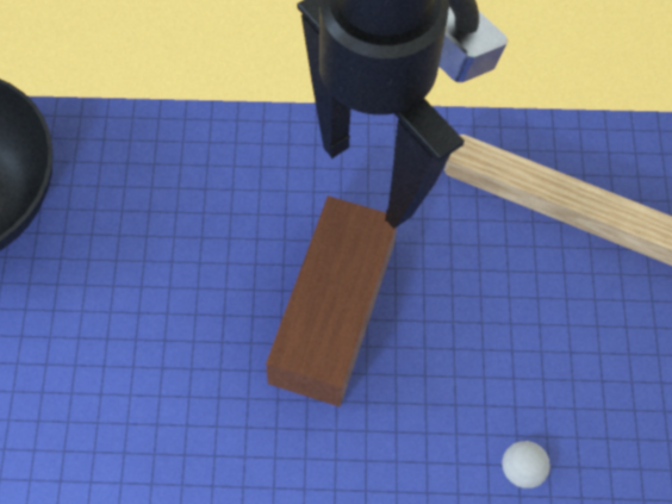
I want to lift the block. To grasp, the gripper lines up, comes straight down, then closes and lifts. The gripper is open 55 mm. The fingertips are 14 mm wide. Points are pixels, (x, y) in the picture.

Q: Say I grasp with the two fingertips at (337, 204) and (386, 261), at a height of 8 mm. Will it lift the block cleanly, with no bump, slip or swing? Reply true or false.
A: false
